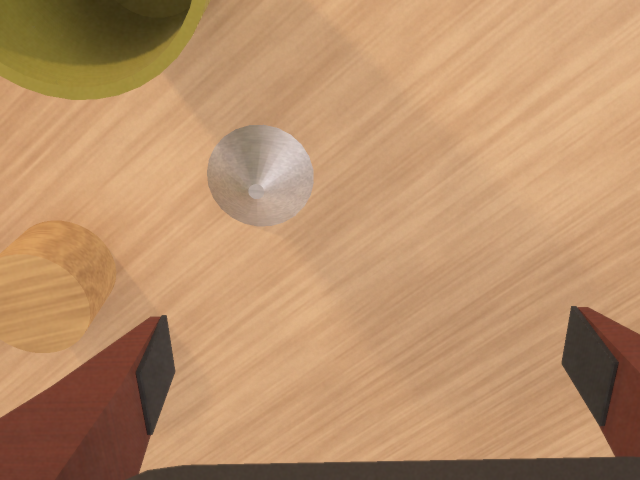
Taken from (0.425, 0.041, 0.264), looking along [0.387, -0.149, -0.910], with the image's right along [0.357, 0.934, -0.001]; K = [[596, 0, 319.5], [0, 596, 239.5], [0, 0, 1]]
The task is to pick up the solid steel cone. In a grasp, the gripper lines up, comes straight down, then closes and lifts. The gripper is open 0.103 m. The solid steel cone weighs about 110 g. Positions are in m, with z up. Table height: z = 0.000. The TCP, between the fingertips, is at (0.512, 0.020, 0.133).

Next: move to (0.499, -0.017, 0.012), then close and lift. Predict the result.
It slips out of the fingers as they lift.
